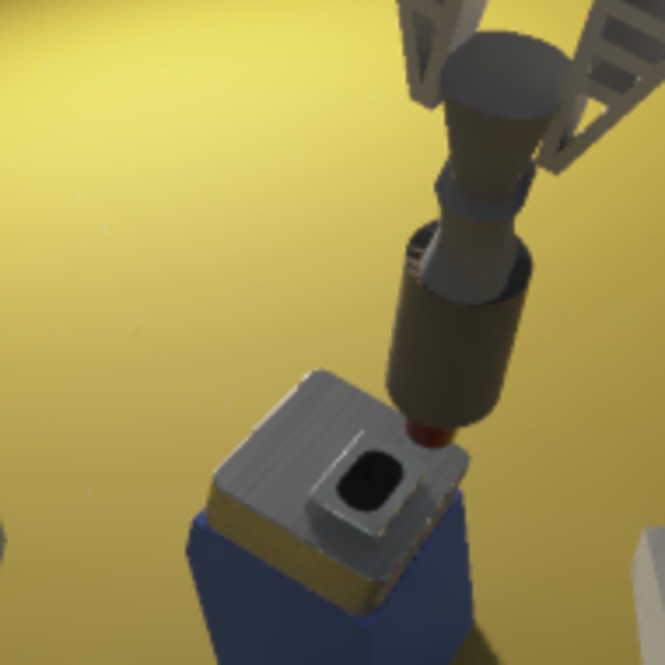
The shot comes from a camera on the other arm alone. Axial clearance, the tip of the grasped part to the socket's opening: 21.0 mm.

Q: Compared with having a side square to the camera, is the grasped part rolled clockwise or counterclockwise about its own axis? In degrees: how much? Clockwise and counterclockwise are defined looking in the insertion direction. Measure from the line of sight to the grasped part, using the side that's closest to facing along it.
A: clockwise, 7°
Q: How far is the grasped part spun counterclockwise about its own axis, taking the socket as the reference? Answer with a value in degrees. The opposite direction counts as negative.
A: 11
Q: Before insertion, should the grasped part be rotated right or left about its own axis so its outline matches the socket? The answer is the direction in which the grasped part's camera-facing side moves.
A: left
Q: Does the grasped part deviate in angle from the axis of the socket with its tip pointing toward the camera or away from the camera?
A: away
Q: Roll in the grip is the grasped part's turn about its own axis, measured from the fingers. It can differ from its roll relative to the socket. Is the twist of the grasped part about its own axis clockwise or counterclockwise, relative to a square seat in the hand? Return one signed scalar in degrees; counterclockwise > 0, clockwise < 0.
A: 12
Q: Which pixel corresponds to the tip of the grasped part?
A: (436, 416)
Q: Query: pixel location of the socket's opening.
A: (371, 480)
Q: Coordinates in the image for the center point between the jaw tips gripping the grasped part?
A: (491, 129)
